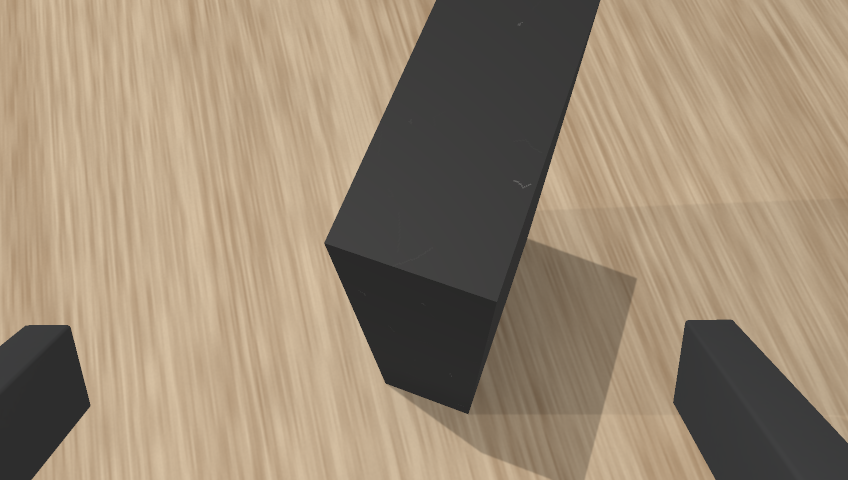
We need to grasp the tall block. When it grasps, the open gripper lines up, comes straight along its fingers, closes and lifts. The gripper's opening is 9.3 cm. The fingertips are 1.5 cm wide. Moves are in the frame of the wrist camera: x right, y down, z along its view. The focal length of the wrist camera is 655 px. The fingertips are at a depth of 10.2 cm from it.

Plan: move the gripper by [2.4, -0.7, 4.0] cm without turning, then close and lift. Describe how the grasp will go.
It's held firmly, and lifts cleanly.

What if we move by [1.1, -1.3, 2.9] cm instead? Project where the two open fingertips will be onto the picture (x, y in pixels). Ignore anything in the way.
[213, 275] and [678, 270]
